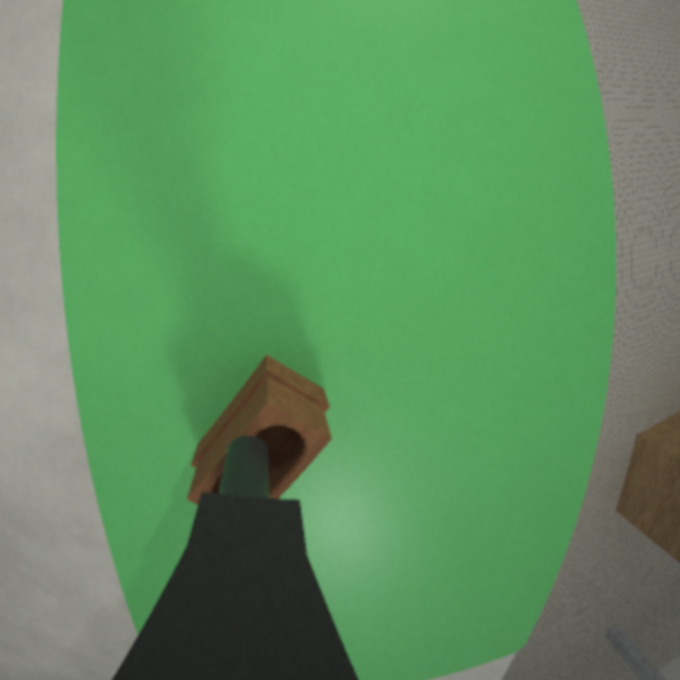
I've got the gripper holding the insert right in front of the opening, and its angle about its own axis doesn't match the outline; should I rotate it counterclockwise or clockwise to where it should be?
Rotate it 29° clockwise.
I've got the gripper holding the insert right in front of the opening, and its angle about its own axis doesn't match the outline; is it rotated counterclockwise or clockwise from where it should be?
It's rotated 29° counterclockwise from where it should be.
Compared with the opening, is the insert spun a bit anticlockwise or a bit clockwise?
anticlockwise
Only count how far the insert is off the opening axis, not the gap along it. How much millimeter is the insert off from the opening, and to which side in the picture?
4 mm to the left
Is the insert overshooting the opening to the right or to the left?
left
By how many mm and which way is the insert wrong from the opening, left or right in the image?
4 mm left
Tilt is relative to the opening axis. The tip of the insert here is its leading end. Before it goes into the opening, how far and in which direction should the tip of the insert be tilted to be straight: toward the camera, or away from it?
4° toward the camera
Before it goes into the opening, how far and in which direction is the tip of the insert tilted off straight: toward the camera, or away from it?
4° away from the camera
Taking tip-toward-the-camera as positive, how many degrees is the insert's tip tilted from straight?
-4 degrees
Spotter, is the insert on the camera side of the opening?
No
